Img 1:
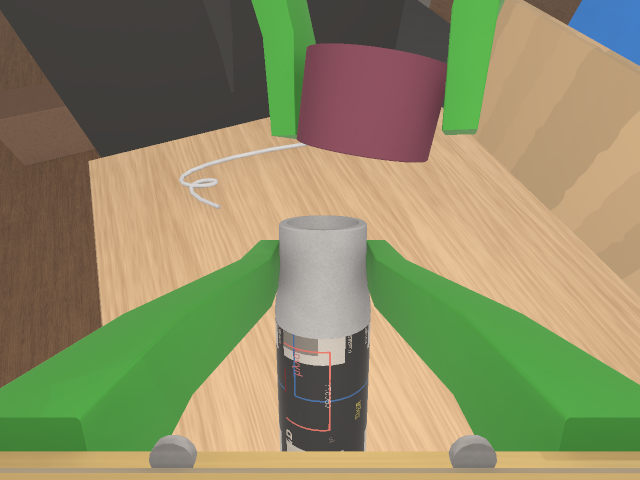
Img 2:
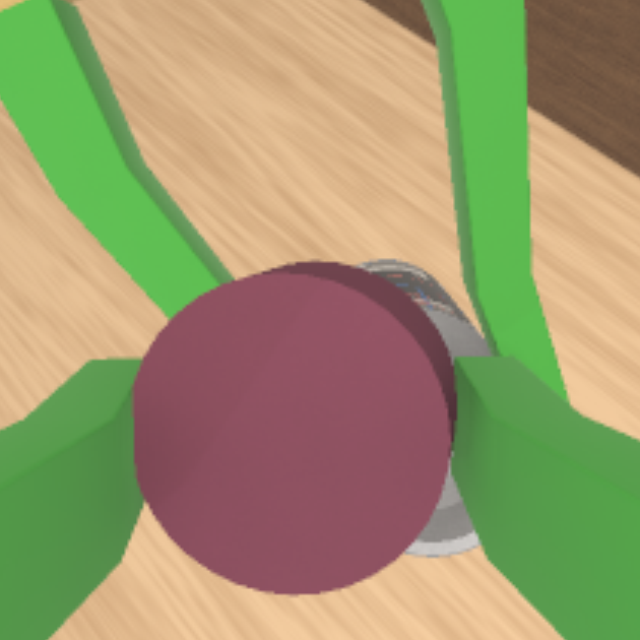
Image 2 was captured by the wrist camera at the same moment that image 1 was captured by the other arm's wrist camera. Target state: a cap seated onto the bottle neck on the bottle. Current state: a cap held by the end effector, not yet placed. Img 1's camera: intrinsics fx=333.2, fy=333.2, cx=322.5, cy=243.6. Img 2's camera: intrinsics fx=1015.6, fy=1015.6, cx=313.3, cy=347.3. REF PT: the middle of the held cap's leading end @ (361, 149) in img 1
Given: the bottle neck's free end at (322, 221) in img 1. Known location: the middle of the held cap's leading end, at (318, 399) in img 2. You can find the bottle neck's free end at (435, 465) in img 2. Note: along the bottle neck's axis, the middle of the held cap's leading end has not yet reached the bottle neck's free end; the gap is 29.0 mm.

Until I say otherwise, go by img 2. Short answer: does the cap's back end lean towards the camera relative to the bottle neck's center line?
Yes
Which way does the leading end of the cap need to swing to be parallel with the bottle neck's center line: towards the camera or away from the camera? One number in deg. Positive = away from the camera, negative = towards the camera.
-7
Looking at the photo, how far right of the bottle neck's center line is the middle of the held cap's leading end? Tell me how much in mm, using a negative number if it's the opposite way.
-16.3
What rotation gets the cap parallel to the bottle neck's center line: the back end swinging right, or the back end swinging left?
Right
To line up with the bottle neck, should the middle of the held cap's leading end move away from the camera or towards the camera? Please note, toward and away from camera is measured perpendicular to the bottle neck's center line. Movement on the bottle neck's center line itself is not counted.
Away
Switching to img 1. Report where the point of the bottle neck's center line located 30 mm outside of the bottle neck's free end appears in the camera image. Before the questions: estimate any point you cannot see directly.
(322, 149)
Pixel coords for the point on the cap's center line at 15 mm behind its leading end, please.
(370, 99)
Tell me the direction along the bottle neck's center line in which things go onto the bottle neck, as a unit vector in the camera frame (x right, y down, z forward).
[0.00, 0.97, 0.24]
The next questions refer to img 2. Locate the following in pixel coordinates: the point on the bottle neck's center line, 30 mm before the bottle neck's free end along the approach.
(460, 530)
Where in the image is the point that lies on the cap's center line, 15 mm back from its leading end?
(300, 420)
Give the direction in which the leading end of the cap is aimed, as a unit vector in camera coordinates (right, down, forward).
[0.18, -0.14, 0.97]
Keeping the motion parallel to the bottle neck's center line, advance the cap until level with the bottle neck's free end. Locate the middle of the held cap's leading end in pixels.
(316, 355)
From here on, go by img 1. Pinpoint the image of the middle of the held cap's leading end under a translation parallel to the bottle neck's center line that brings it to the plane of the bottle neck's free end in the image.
(359, 236)
